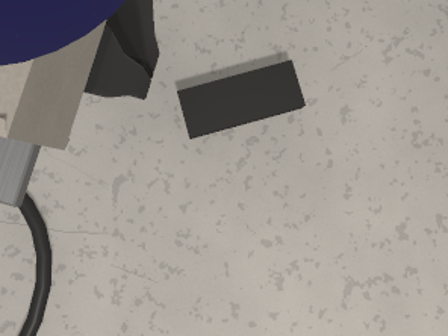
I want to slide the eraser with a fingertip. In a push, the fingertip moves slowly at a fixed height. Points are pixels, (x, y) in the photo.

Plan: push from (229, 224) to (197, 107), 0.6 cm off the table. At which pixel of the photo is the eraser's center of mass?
(240, 99)

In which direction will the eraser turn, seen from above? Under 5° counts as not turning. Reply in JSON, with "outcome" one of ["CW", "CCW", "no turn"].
{"outcome": "CW"}
